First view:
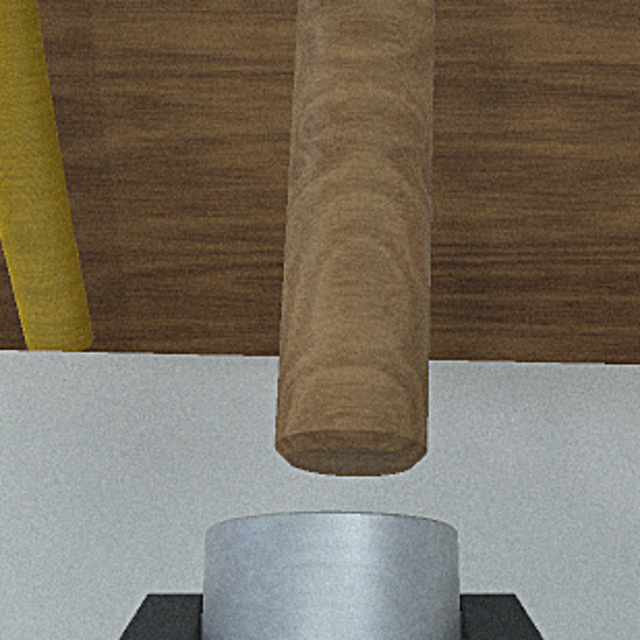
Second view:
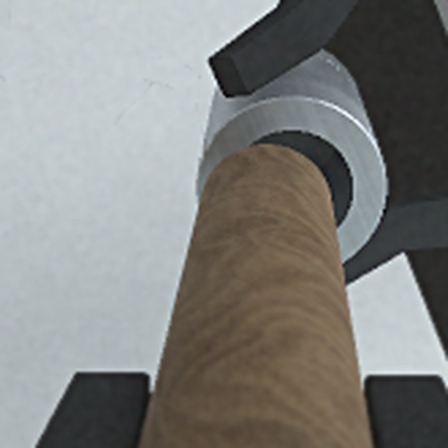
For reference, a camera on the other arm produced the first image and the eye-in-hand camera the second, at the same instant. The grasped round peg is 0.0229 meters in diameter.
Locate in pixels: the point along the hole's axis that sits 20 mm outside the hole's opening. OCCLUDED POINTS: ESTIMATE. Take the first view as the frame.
(331, 398)
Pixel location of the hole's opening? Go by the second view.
(291, 190)
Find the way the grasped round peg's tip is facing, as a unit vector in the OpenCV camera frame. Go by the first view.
[-0.04, 0.98, -0.19]
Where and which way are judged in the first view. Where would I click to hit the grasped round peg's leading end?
(350, 462)
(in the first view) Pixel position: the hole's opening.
(331, 532)
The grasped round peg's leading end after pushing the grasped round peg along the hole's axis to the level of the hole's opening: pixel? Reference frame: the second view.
(266, 185)
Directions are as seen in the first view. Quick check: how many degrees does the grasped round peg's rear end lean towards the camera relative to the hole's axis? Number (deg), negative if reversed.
0
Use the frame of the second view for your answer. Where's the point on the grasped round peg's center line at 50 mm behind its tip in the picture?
(261, 317)
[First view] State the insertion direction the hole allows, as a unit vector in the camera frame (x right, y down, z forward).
[0.00, 0.98, -0.20]
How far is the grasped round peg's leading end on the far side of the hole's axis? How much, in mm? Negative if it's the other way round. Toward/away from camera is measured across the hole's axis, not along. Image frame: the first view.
4
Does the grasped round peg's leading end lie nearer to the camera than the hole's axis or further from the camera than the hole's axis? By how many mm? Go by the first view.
further, 4 mm
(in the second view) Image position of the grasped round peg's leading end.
(266, 205)
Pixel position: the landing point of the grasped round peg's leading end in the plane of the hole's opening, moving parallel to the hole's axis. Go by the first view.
(350, 536)
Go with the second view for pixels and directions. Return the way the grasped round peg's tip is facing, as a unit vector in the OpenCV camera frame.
[0.04, -0.33, 0.94]
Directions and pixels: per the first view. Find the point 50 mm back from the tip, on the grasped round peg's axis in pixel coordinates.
(360, 161)
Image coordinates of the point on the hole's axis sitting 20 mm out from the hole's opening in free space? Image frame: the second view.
(293, 228)
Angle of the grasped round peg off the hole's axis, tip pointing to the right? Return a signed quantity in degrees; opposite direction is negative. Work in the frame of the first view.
-2
